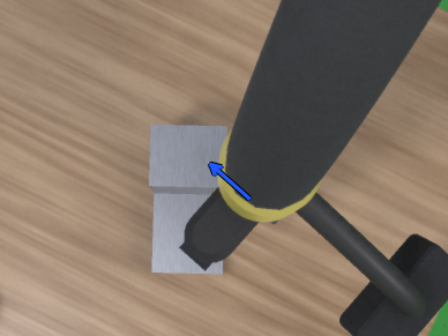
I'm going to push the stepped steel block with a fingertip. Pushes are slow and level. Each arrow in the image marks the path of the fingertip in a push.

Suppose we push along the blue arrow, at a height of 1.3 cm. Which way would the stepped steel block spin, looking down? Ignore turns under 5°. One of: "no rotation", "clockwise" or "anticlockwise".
anticlockwise
